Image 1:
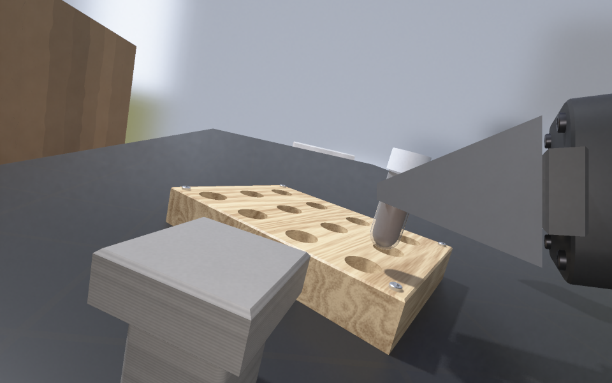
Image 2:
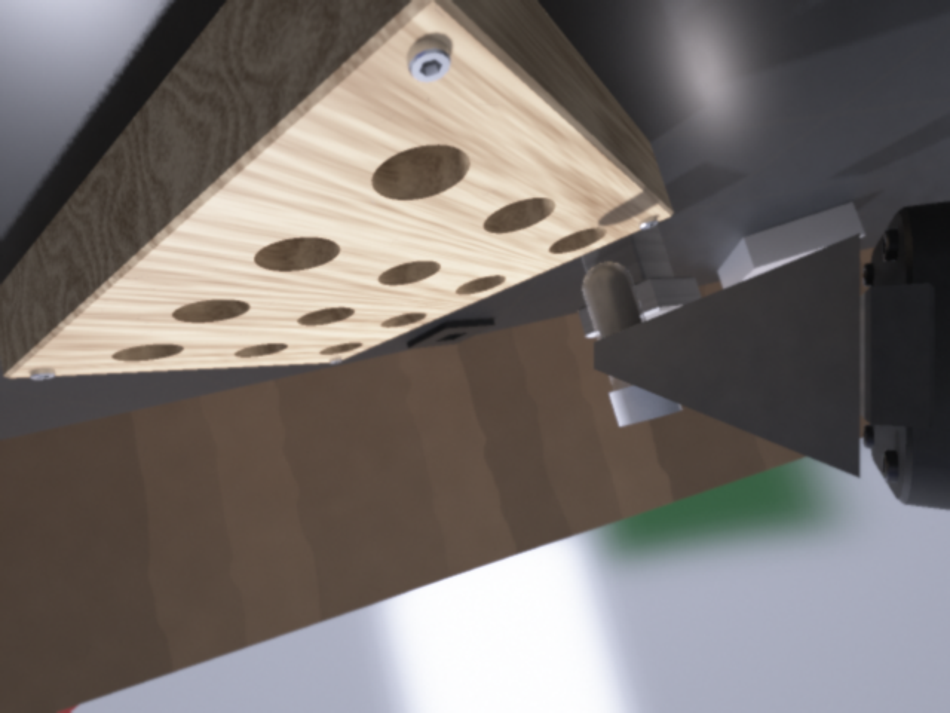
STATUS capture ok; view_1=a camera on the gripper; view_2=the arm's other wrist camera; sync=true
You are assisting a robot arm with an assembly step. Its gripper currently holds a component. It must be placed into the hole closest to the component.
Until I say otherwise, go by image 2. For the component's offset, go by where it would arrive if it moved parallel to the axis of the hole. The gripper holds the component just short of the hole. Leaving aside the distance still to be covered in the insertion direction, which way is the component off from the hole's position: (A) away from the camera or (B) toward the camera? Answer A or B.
B
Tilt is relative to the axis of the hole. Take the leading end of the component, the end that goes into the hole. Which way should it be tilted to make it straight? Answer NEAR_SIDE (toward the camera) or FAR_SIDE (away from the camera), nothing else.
NEAR_SIDE
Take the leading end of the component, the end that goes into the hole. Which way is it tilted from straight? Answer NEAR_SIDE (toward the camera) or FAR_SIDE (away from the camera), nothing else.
FAR_SIDE
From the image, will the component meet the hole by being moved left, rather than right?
Yes
